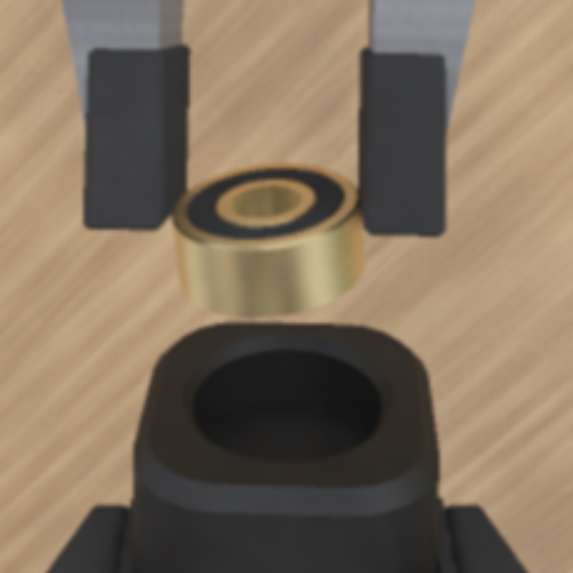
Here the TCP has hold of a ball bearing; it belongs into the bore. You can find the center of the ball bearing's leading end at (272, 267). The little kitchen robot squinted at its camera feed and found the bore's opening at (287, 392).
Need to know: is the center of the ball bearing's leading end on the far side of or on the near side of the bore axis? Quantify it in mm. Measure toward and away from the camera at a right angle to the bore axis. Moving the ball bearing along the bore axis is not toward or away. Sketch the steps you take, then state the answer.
Leading end at (272, 267), bore at (287, 392)
Gap along the axis ≈ 11.7 mm
Pushed straight in, it lands at (272, 379)
Its miss has a component of 13.7 px to the far side
Scale that way ≈ 6.17 px/mm
Offset = 13.7 / 6.17 = 2.2 mm
Final answer: Far side, 2.2 mm
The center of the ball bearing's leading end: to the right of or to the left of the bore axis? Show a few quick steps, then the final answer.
Leading end at (272, 267), bore at (287, 392)
Gap along the axis ≈ 11.7 mm
Pushed straight in, it lands at (272, 379)
Its miss has a component of 15.7 px left
Scale that way ≈ 10.41 px/mm
Offset = 15.7 / 10.41 = 1.5 mm
Final answer: Left
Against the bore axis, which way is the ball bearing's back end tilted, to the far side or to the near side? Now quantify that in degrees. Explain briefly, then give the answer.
Leading end at (272, 267)
10 mm back along its center line: (262, 168)
If it were straight, that would be at (272, 167)
The difference has a component of 0.3 px to the near side
At about 4.36 px/mm, that's 0.3 / 4.36 = 0.1 mm
Its back end leans asin(0.1 / 10) = 1° that way, so its leading end points to the far side
Final answer: Near side, 1 degree
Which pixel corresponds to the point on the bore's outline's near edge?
(288, 454)
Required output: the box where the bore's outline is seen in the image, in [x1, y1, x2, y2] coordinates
[192, 340, 382, 454]
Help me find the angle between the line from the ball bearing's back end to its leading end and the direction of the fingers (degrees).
18 degrees
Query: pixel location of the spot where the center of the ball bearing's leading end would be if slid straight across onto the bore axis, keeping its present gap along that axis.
(288, 278)
